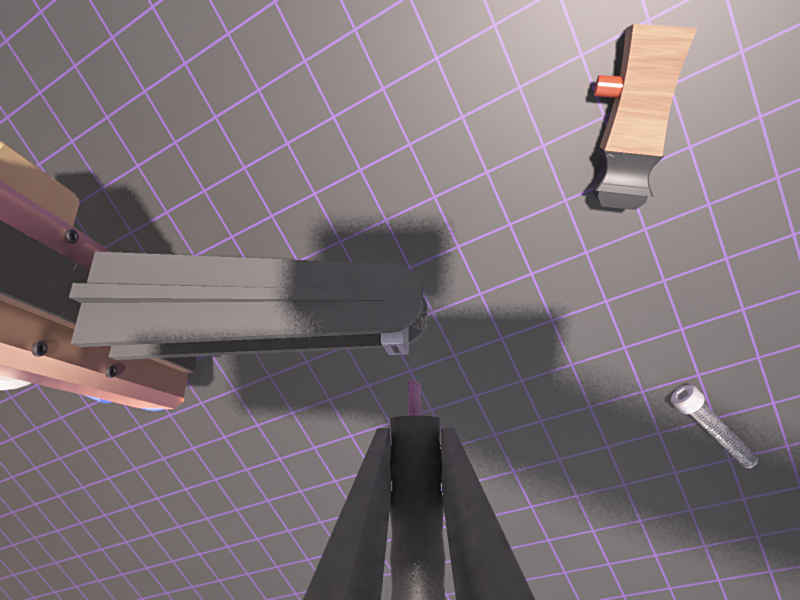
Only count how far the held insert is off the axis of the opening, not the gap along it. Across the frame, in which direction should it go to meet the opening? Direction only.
left

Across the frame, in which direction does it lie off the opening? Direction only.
right

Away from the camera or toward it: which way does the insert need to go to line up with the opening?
away

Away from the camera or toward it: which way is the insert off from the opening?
toward

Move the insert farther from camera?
Yes
